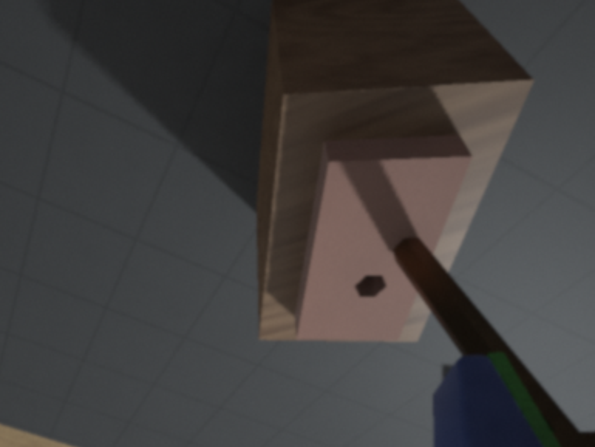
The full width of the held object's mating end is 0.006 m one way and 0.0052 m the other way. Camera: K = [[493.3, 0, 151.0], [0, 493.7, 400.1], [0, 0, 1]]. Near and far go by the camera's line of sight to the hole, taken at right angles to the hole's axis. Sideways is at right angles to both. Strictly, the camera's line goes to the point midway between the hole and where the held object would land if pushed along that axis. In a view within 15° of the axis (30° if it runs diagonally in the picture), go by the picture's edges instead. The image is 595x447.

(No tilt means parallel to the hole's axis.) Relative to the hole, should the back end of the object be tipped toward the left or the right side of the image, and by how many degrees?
Toward the left side, 10 degrees
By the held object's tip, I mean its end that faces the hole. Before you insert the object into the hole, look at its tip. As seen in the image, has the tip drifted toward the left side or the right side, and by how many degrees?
The left side, 10 degrees
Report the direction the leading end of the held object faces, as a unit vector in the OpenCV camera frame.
[-0.01, -0.71, 0.70]
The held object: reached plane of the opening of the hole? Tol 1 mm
yes
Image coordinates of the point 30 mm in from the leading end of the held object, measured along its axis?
(477, 341)
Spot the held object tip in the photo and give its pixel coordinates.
(406, 248)
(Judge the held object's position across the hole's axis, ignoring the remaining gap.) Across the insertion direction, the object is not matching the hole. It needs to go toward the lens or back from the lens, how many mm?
Back from the lens, 6.9 mm.
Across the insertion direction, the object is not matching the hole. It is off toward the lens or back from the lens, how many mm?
Toward the lens, 6.9 mm.
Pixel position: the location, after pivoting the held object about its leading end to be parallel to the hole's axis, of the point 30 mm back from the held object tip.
(442, 356)
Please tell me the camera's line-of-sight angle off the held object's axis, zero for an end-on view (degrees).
38 deg
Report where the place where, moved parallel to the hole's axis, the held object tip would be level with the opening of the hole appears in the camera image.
(405, 247)
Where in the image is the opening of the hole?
(370, 286)
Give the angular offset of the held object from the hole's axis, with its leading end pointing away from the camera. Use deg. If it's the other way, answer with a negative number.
2
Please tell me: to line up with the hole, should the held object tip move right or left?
left
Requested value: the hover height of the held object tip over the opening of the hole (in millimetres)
0.6 mm
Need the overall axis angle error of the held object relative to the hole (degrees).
10 deg
